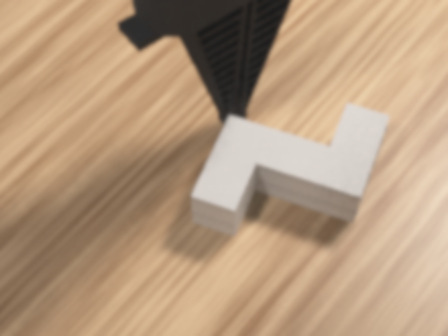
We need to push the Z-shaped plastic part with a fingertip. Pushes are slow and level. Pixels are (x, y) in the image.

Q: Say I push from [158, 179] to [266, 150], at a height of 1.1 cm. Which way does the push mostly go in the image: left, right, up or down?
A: right

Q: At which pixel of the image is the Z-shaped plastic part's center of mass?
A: [291, 168]

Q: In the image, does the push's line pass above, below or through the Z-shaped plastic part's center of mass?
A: Above it

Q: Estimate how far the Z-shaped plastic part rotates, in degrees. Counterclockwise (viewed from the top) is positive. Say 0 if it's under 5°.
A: -19
